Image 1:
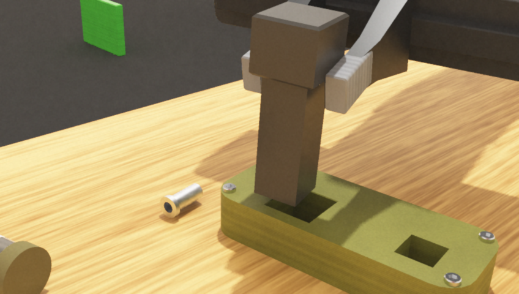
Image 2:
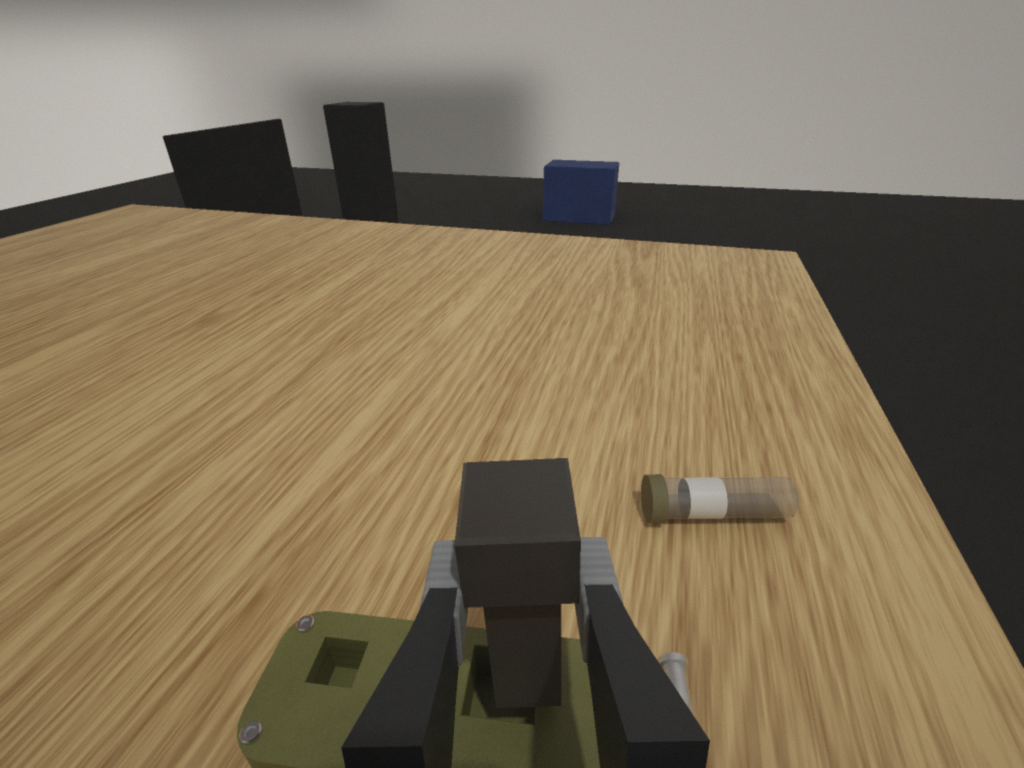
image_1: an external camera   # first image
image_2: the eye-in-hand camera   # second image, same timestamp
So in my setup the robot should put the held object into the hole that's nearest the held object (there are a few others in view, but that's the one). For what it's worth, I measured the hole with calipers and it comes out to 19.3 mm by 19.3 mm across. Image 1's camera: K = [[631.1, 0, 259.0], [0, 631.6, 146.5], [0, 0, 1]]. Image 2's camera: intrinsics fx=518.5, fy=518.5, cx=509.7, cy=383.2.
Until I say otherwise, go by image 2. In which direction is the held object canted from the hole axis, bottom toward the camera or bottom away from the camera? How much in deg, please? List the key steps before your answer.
Bottom at x=527, y=674
50 mm back along its center line: x=519, y=548
If it were straight, that would be at x=529, y=549
The difference has a component of 0.7 px away from the camera
At about 3.62 px/mm, that's 0.7 / 3.62 = 0.2 mm
Its rear end leans asin(0.2 / 50) = 0° that way
Answer: 0°

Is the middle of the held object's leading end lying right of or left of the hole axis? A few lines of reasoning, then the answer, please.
Bottom at x=527, y=674, hole at x=502, y=681
Gap along the axis ≈ 3.4 mm
Pushed straight in, it lands at x=527, y=680
Its miss has a component of 25.1 px right
Scale that way ≈ 3.63 px/mm
Offset = 25.1 / 3.63 = 6.9 mm
Answer: Right

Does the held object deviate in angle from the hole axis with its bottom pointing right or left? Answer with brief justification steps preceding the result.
Bottom at x=527, y=674
50 mm back along its center line: x=519, y=548
If it were straight, that would be at x=529, y=549
The difference has a component of 9.6 px left
At about 4.52 px/mm, that's 9.6 / 4.52 = 2.1 mm
Its rear end leans asin(2.1 / 50) = 2° that way, so its bottom points right
Answer: Right

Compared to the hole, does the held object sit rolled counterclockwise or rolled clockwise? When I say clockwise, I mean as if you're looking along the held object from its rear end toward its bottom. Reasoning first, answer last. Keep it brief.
Across its bottom, its midline runs from x=496, y=675 to x=558, y=673
Matched to the hole, that would run from x=497, y=671 to x=558, y=677
So it's rolled about 8° counterclockwise
Answer: Counterclockwise
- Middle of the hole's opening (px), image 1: x=301, y=202
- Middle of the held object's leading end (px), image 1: x=285, y=189
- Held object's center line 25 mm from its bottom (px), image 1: x=290, y=128
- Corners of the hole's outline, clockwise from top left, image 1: x=264, y=204, x=294, y=185, x=337, y=201, x=308, y=222
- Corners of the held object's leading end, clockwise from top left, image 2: x=497, y=645, x=556, y=643, x=561, y=705, x=496, y=708
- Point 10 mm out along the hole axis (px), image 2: x=501, y=661
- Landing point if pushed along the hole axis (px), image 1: x=284, y=197

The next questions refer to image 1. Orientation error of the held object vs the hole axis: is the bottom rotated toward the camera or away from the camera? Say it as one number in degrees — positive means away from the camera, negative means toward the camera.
1
